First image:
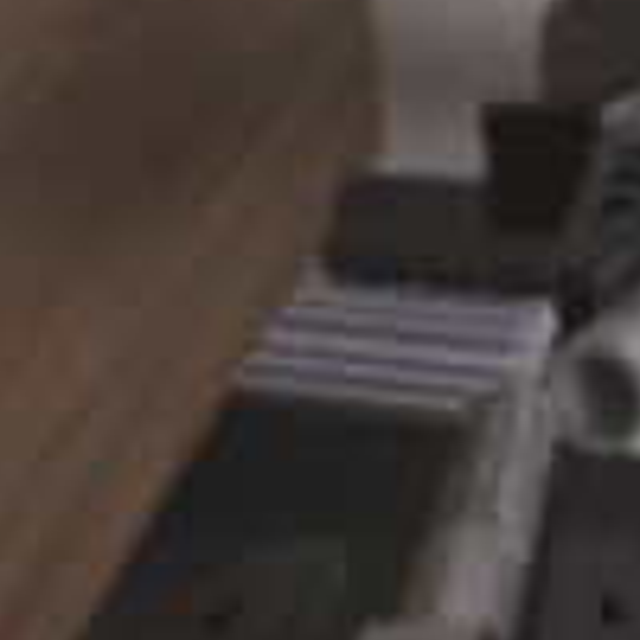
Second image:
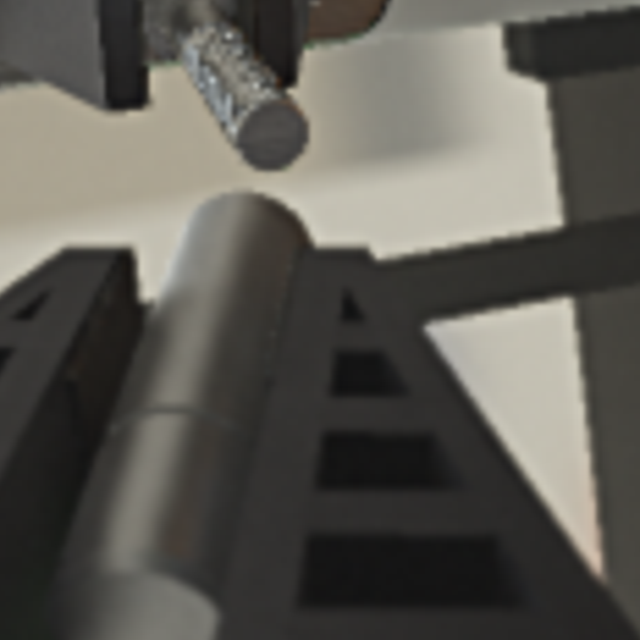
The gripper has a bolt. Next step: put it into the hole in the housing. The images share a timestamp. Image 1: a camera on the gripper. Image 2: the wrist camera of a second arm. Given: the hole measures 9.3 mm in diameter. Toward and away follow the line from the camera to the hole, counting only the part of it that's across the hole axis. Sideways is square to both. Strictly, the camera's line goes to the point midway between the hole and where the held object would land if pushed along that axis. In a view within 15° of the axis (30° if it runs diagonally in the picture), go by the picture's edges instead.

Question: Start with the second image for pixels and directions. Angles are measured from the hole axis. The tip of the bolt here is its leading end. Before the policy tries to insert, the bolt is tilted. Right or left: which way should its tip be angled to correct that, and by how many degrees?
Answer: Left, 20 degrees
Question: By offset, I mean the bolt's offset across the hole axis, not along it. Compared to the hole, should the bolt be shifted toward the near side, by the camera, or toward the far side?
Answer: Toward the far side, 4 mm.
